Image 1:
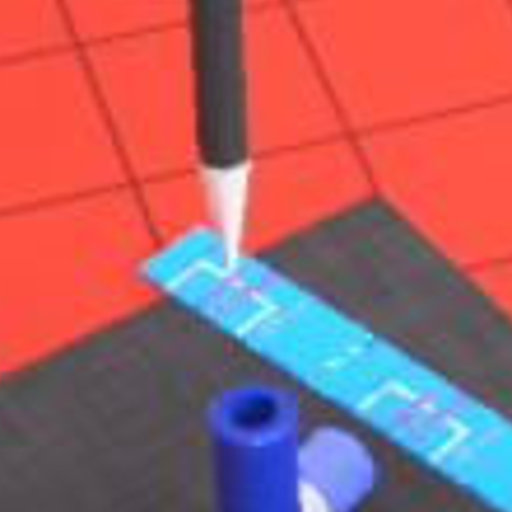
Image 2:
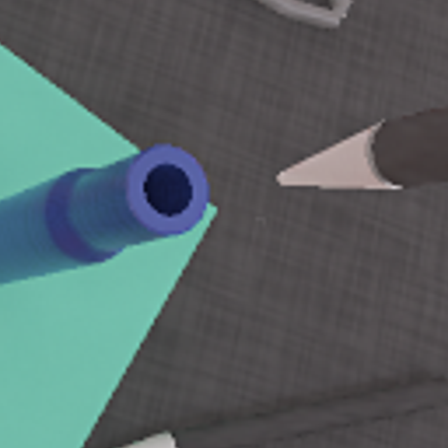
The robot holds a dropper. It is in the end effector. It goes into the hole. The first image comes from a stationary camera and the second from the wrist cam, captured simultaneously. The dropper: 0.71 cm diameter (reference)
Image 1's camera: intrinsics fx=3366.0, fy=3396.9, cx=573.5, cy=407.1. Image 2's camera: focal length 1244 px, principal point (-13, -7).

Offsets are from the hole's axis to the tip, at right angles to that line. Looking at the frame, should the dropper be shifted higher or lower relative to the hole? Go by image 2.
Higher
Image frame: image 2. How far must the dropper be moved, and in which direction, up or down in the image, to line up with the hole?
2.9 mm up
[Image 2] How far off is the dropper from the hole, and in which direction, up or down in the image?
2.9 mm down
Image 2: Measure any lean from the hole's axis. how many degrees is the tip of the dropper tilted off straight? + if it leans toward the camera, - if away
+2°
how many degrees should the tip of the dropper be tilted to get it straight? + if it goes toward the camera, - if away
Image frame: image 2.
-2°
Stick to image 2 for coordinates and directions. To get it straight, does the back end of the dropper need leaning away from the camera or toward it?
Toward the camera
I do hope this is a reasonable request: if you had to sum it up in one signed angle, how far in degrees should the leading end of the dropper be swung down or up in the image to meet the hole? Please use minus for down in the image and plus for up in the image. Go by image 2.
-2°
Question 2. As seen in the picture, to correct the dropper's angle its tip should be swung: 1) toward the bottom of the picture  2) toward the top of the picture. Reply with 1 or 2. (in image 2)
1
